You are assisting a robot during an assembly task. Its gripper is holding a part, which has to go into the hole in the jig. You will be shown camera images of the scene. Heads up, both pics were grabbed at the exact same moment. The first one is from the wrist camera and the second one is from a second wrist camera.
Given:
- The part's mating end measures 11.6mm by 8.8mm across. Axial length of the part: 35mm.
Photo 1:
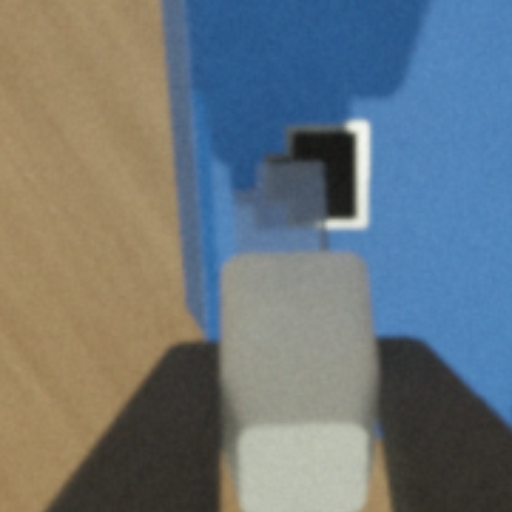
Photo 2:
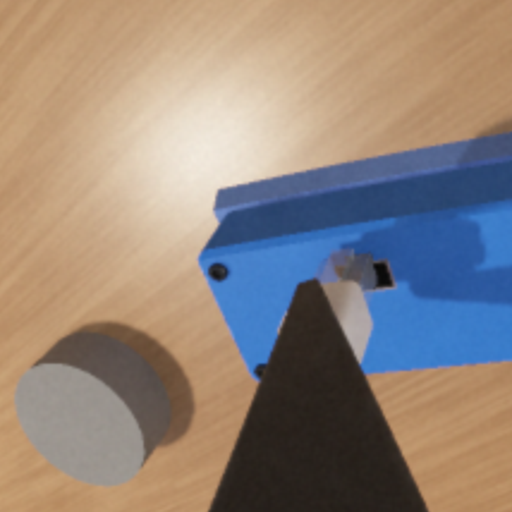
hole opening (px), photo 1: (326, 177)
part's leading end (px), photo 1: (288, 206)
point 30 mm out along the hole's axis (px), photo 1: (344, 390)
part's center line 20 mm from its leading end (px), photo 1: (296, 344)
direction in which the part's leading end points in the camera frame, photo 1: [-0.02, -0.63, 0.78]
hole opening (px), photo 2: (365, 277)
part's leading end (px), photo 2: (349, 268)
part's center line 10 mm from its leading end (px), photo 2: (339, 294)
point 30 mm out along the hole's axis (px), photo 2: (335, 361)
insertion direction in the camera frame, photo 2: [0.33, -0.61, 0.72]
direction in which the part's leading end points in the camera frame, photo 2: [0.33, -0.61, 0.72]
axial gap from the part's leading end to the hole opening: 0.2 cm
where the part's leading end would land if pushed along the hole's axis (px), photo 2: (351, 264)
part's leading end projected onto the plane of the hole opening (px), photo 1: (288, 195)
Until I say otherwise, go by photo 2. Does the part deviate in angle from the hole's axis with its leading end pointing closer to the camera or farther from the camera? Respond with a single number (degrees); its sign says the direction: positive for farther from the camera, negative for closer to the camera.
0
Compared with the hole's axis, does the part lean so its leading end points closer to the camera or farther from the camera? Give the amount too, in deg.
0 deg
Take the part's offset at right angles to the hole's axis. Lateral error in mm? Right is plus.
-4 mm
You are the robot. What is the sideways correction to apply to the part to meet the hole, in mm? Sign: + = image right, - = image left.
+4 mm
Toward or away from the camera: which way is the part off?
Toward the camera
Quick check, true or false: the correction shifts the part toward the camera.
False
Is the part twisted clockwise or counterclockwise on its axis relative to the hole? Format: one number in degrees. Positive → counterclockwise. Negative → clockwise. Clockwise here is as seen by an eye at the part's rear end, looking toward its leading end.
-1
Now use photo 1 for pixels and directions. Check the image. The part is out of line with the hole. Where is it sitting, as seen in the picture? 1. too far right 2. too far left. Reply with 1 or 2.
2
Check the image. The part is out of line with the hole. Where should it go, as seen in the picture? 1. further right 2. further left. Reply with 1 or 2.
1
